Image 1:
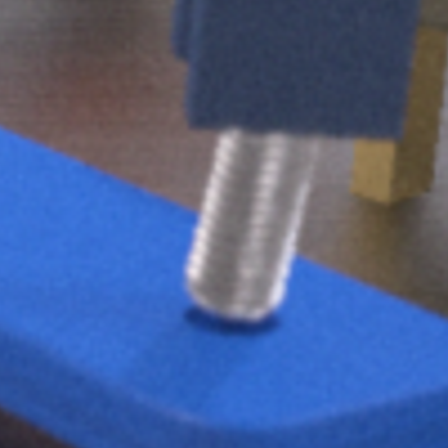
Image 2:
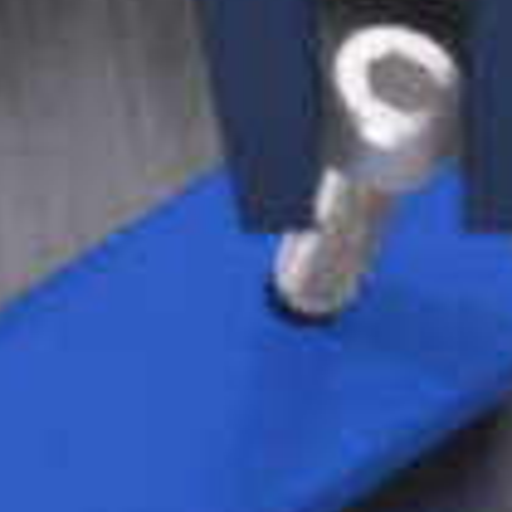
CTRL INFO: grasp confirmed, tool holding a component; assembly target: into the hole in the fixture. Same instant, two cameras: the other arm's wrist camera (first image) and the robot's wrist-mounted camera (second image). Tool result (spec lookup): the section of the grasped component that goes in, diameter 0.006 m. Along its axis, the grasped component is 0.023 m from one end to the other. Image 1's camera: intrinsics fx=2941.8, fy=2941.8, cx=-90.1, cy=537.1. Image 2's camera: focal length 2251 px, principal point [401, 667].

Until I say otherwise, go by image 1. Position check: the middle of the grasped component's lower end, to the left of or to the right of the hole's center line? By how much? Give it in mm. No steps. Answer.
0.2 mm left

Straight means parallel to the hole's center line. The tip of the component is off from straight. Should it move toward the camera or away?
toward

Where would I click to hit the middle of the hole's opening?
[232, 318]

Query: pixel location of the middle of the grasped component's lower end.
[231, 292]

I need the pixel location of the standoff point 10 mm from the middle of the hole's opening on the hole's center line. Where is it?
[246, 166]

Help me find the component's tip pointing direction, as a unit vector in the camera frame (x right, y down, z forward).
[-0.13, 0.75, 0.65]

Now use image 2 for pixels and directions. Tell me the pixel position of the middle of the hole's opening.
[306, 289]

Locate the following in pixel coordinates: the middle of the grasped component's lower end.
[314, 279]

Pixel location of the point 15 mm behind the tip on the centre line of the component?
[369, 153]

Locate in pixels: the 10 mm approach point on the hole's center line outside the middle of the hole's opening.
[300, 219]

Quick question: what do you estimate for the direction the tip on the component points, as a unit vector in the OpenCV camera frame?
[-0.27, 0.40, 0.87]

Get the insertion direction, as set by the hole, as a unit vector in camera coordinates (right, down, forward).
[0.00, 0.32, 0.95]

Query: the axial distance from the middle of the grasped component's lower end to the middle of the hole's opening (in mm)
2.0

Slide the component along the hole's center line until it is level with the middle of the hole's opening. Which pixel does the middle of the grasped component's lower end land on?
[315, 292]

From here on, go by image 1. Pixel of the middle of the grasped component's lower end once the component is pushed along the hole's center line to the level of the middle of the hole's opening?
[228, 322]
